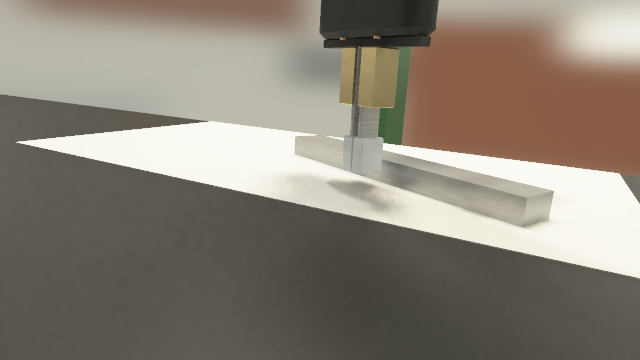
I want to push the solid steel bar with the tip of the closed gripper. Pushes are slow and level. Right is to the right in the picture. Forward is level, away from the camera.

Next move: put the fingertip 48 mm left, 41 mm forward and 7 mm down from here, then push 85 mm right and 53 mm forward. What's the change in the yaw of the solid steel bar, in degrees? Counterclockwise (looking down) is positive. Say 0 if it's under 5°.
-33
